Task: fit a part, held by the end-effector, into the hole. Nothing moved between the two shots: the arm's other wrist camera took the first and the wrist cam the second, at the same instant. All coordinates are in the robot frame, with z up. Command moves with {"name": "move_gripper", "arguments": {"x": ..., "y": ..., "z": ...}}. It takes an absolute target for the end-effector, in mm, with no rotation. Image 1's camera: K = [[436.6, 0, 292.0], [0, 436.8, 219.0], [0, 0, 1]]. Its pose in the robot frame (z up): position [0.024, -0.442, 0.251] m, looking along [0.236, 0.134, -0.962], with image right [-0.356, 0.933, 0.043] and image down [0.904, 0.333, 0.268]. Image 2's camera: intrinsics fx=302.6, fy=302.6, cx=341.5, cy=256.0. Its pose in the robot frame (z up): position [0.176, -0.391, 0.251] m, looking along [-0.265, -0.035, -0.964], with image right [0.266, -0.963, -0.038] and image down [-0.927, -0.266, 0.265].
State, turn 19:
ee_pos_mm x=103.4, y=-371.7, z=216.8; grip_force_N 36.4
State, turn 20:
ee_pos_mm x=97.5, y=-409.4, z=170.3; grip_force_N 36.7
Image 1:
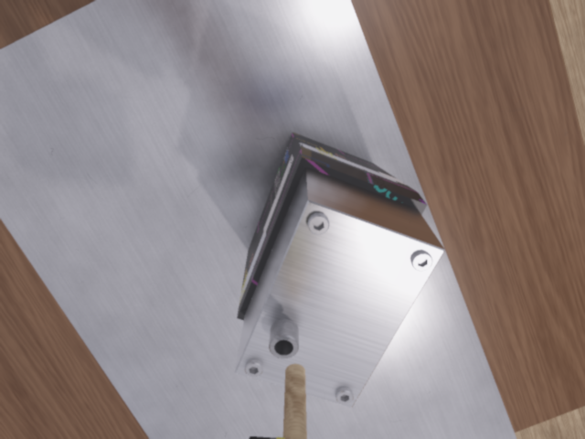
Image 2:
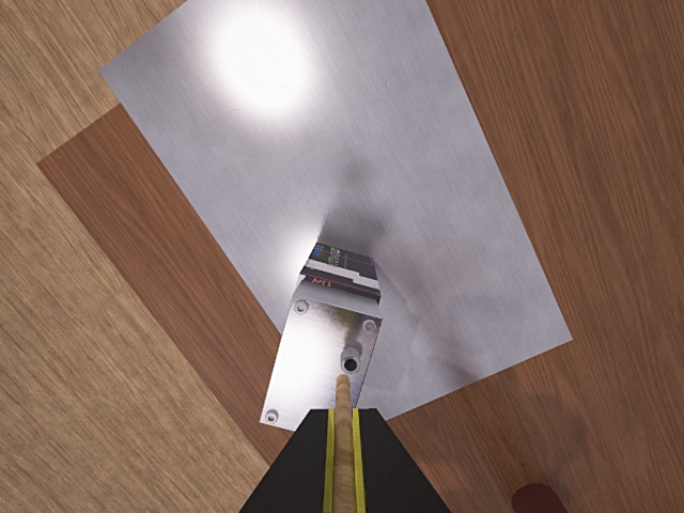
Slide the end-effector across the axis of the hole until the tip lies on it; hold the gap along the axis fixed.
{"name": "move_gripper", "arguments": {"x": 99.5, "y": -412.5, "z": 170.0}}
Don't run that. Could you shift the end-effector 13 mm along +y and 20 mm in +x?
{"name": "move_gripper", "arguments": {"x": 117.5, "y": -396.4, "z": 170.3}}
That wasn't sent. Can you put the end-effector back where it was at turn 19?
{"name": "move_gripper", "arguments": {"x": 103.4, "y": -371.7, "z": 216.8}}
